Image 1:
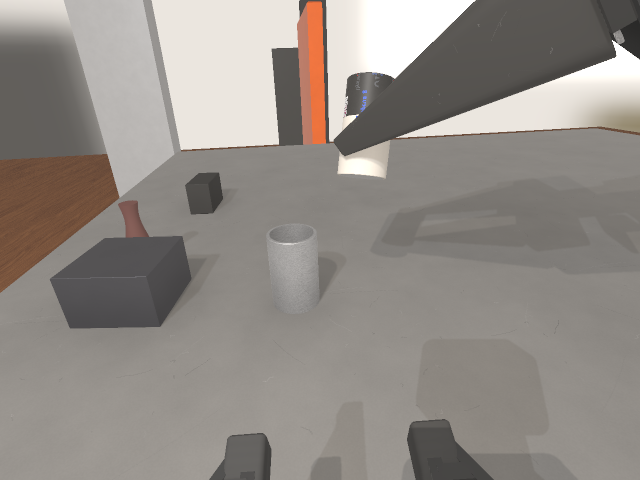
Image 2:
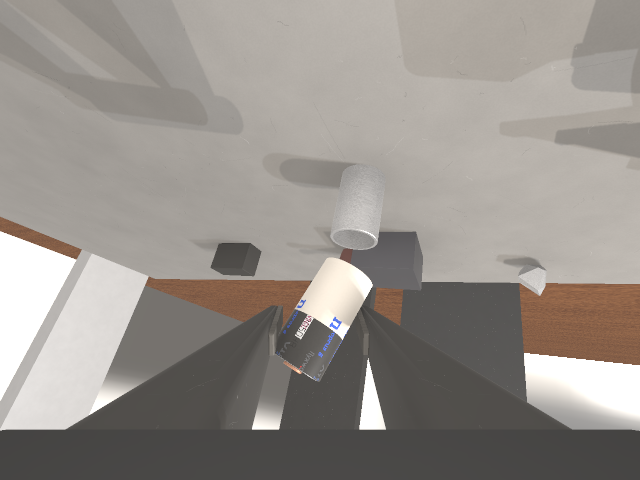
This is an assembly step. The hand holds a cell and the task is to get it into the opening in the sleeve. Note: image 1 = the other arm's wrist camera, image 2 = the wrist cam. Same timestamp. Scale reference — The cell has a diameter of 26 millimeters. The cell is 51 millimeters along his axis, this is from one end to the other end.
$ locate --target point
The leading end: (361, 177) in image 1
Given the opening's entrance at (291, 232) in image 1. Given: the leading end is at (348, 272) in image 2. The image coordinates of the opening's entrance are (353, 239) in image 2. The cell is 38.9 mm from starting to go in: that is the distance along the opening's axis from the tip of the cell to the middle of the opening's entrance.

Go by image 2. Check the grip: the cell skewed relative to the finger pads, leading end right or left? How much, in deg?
Right, 31°
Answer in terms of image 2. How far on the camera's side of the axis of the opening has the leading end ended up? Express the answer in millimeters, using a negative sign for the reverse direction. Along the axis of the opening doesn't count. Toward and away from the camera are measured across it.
44.8
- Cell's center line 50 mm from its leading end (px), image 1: (371, 80)
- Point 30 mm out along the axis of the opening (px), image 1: (288, 186)
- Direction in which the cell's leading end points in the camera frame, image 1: [-0.10, 0.99, 0.11]
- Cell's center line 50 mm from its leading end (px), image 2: (293, 366)
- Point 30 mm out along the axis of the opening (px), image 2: (346, 282)
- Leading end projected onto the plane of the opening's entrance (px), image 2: (359, 205)
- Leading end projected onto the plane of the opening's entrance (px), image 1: (360, 242)
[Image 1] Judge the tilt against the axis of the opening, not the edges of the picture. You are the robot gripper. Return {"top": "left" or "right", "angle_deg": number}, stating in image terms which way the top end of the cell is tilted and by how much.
{"top": "right", "angle_deg": 8}
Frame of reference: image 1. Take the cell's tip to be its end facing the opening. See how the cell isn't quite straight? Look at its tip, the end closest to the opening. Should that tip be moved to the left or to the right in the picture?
Right
